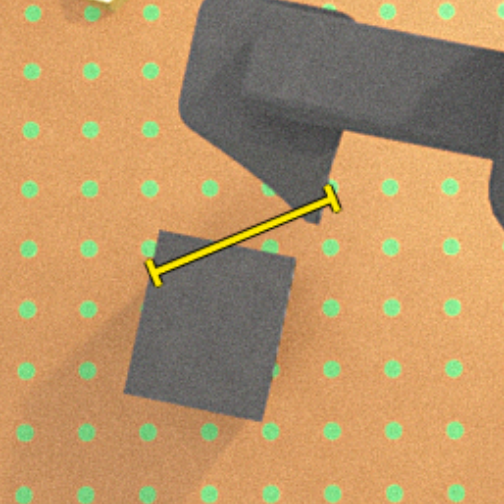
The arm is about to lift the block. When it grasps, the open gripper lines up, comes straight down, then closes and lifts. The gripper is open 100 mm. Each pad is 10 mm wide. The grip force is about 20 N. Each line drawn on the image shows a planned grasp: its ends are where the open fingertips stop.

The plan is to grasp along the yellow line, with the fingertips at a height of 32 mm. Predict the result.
It slips out as the fingers close.
